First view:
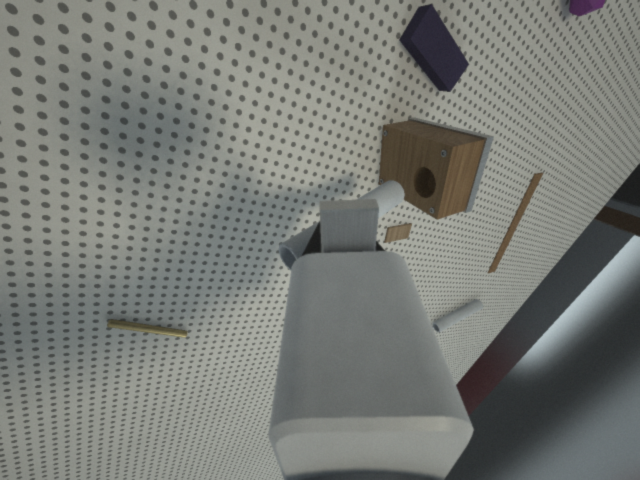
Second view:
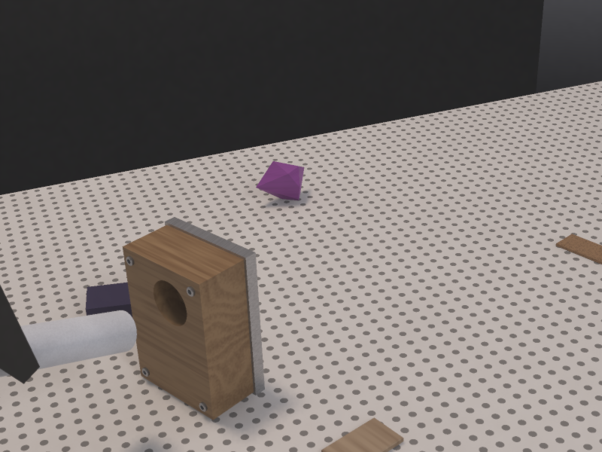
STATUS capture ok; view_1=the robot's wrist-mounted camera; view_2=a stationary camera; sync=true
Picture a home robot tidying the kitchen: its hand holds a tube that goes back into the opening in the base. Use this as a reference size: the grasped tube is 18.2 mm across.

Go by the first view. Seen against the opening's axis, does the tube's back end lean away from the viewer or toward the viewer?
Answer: toward
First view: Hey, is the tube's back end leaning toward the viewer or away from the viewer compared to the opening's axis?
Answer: toward
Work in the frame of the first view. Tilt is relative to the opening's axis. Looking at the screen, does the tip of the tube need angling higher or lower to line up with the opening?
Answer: Lower
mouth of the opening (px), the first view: [424, 182]
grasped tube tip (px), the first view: [392, 192]
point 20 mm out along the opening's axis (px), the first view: [402, 188]
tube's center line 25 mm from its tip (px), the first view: [371, 206]
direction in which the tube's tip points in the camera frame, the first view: [0.71, -0.45, 0.54]
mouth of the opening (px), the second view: [169, 303]
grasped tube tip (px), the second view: [122, 331]
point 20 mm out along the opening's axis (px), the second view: [135, 322]
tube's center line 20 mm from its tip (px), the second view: [86, 337]
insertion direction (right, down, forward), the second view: [0.67, -0.37, 0.64]
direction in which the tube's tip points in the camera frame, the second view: [0.62, -0.05, 0.78]
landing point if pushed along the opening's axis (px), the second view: [171, 303]
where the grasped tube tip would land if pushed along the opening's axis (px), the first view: [424, 184]
